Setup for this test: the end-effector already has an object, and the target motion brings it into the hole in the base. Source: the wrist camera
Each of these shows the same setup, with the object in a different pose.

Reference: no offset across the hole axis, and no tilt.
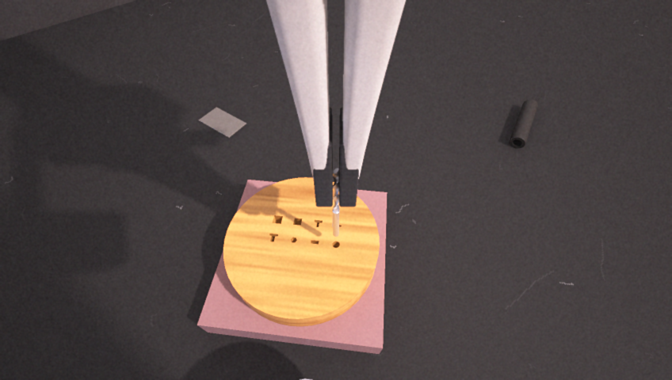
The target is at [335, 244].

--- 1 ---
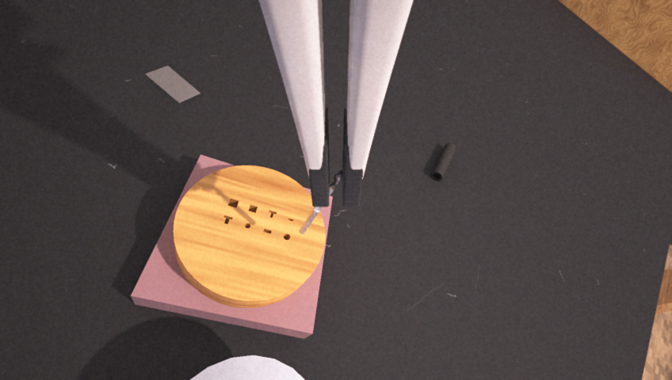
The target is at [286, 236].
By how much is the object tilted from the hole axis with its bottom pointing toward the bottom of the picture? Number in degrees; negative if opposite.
2

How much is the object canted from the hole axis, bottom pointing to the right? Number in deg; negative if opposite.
-1

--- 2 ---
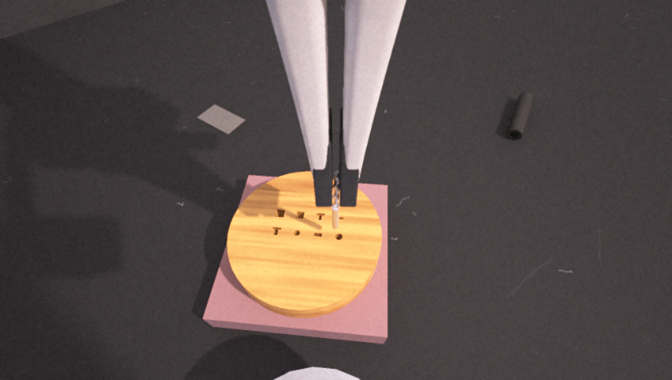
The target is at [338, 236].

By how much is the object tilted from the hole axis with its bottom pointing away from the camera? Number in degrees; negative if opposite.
6

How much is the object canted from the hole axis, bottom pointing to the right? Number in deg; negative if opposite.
0

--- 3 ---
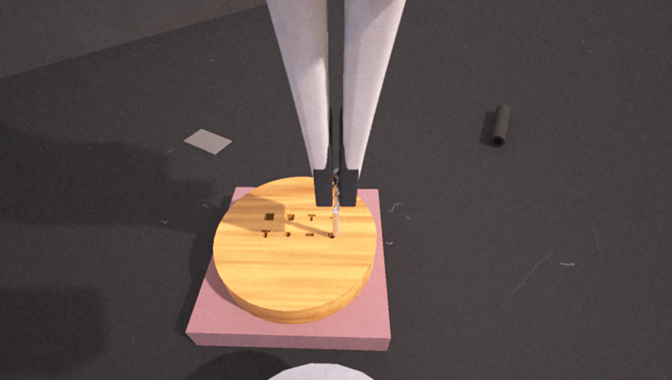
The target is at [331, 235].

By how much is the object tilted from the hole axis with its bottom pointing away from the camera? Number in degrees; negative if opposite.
8

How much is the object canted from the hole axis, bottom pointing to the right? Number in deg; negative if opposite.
0

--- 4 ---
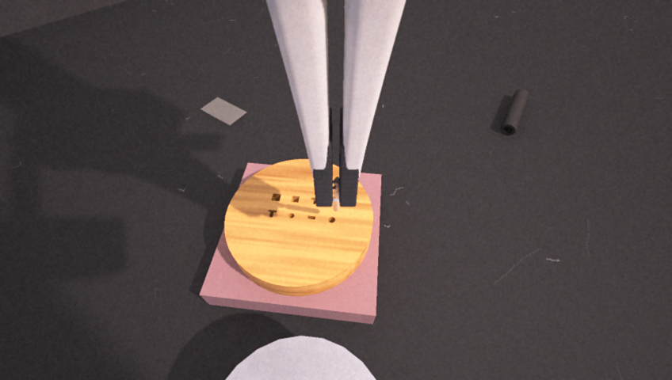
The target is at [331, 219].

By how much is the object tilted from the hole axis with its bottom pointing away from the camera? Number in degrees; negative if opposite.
21

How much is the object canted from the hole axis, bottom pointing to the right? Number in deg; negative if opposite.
0

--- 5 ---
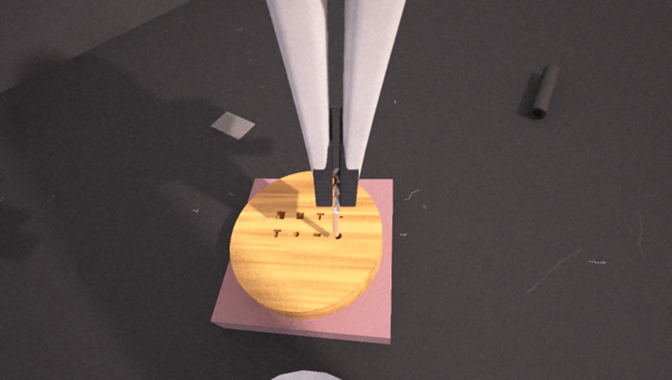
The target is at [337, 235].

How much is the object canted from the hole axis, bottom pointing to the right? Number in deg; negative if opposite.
-8

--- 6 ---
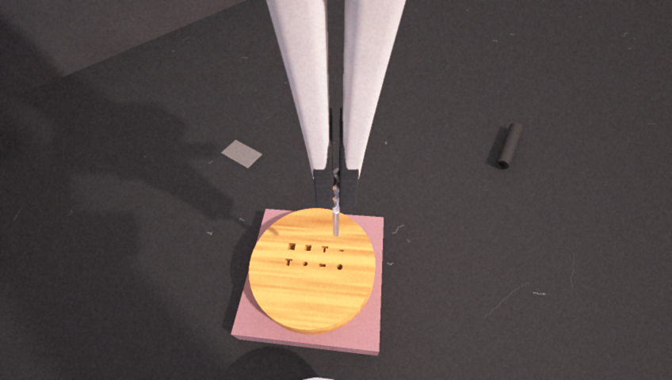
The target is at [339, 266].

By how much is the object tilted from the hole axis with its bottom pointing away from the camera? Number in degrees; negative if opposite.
-1

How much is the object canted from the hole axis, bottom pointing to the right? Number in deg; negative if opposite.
-3
